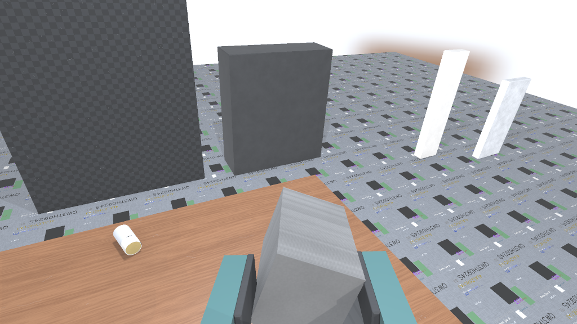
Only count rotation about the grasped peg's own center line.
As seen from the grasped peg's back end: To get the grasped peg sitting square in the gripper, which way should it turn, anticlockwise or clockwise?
Anticlockwise
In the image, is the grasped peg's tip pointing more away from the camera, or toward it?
Away
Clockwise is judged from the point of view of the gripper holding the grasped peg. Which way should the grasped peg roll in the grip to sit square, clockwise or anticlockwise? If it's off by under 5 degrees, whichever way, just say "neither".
Anticlockwise
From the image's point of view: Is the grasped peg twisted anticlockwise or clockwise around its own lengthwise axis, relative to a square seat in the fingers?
Clockwise
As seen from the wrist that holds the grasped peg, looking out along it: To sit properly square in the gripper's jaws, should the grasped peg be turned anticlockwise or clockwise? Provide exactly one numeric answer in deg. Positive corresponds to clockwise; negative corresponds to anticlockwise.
-22
